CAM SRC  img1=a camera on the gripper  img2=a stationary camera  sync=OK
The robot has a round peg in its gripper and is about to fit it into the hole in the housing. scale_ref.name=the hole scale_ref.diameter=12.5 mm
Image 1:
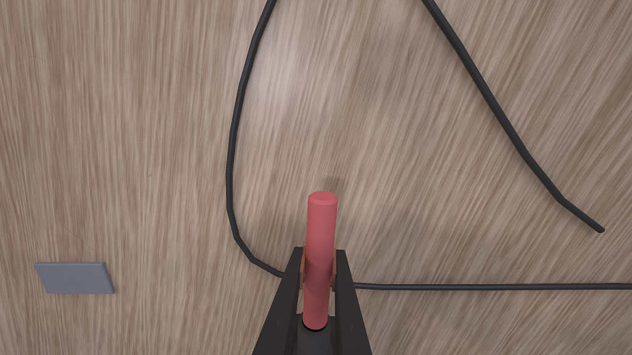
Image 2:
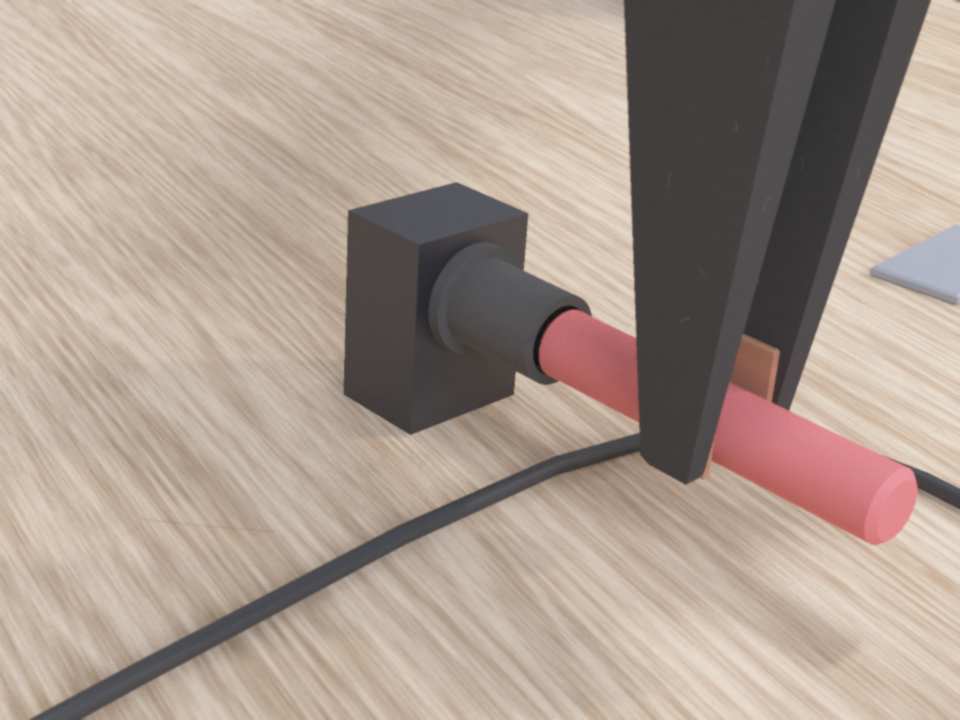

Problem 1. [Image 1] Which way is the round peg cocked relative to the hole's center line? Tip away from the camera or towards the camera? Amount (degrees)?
0 degrees
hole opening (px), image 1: (314, 320)
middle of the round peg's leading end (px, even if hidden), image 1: (314, 320)
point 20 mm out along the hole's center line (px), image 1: (316, 288)
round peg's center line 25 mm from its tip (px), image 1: (317, 279)
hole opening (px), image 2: (559, 340)
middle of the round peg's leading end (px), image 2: (559, 341)
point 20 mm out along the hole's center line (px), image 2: (648, 385)
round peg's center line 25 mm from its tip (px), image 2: (672, 397)
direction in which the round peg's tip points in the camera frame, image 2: [-0.68, -0.36, 0.64]
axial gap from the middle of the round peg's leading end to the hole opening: 0.2 mm
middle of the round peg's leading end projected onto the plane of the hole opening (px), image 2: (558, 340)
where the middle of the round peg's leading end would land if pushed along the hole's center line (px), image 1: (314, 320)
